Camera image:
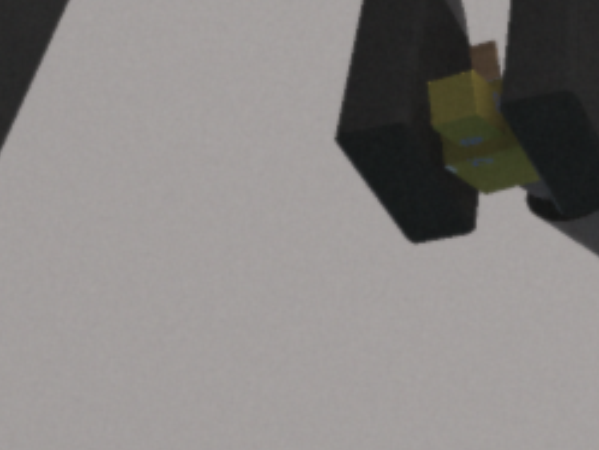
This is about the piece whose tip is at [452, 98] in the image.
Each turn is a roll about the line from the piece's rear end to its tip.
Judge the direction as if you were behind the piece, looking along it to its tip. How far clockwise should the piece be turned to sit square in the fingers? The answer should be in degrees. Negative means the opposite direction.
-5
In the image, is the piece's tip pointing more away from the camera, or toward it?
toward
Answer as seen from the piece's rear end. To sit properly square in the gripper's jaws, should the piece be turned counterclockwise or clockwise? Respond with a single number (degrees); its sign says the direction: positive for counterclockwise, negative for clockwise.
5
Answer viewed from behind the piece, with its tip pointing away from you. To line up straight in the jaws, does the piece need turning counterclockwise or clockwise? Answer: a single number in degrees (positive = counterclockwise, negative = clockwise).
5
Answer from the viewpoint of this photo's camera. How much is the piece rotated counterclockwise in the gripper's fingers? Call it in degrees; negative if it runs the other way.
5
